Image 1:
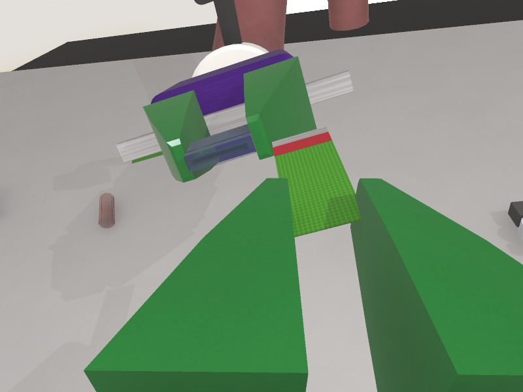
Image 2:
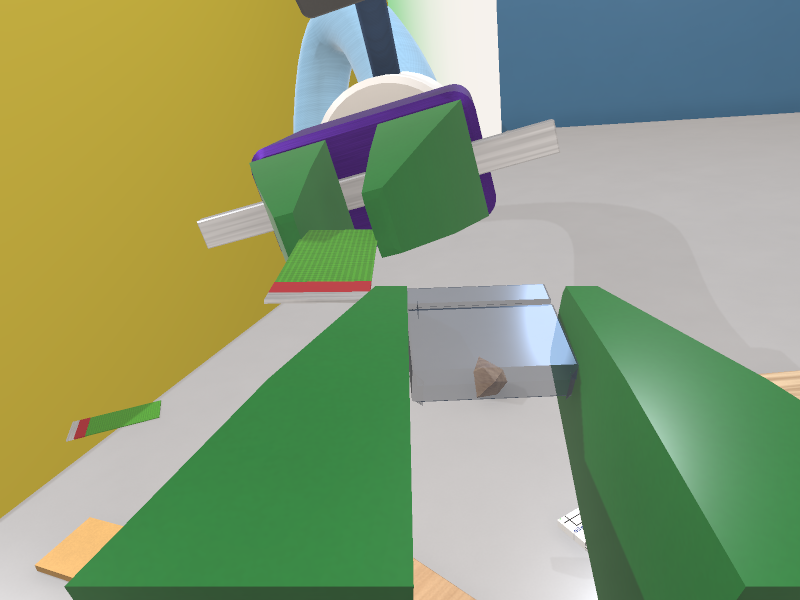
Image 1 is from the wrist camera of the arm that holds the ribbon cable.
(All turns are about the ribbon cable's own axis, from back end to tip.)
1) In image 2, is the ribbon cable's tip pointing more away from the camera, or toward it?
Toward
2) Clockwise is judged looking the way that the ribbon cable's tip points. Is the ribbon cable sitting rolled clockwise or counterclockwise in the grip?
Counterclockwise
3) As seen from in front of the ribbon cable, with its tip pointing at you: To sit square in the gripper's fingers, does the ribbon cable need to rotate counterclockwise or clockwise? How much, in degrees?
16 degrees counterclockwise
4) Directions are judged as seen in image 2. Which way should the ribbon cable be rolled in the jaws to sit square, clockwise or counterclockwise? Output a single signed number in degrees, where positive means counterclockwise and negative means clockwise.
16
